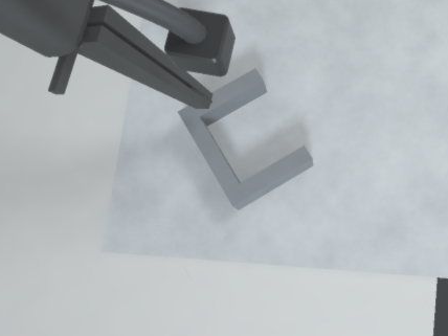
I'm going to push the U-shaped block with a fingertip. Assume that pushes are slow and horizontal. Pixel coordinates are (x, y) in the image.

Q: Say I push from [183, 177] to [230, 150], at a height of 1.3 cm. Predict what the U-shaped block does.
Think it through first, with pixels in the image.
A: In the image, it goes mostly right.
The center of mass is at [237, 145].
The push's line passes through the center of mass.
Pushing right, through the center of mass, slides it with almost no turn.
Answer: It slides along with almost no turn.
